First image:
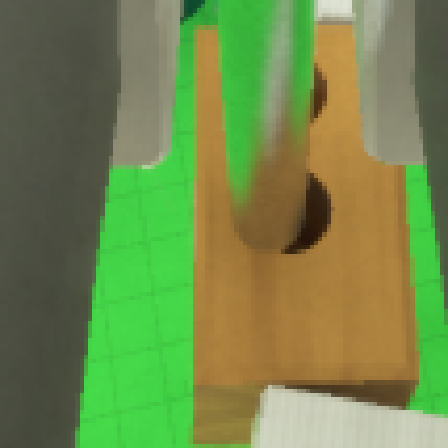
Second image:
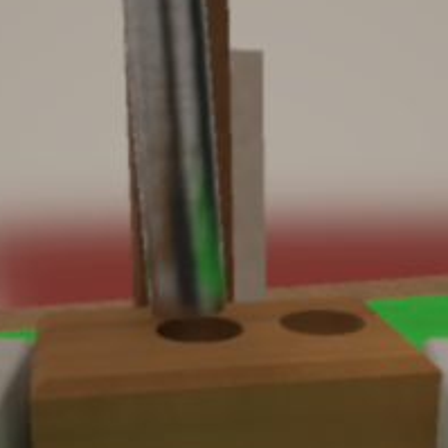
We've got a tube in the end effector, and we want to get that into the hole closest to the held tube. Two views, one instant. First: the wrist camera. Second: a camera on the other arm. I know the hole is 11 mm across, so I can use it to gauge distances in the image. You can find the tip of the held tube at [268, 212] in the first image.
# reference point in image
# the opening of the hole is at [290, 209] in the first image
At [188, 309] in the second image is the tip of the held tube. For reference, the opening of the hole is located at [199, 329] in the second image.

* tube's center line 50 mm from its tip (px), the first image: [267, 92]
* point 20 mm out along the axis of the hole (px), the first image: [298, 157]
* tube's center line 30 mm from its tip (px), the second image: [168, 63]
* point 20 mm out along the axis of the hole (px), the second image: [197, 166]
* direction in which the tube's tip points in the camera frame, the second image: [0.07, 0.97, 0.23]
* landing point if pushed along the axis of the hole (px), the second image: [189, 322]
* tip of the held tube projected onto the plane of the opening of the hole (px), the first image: [267, 217]
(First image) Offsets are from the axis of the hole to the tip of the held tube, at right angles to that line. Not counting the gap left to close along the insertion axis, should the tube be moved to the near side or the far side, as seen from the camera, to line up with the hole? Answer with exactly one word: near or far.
far
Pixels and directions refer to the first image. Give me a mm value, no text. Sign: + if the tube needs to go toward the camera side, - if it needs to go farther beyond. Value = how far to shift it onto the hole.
-1.4
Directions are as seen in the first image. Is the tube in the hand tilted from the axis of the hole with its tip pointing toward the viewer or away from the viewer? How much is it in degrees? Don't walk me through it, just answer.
away, 4°
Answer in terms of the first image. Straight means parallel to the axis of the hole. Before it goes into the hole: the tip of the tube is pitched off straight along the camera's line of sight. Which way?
Away from the lens
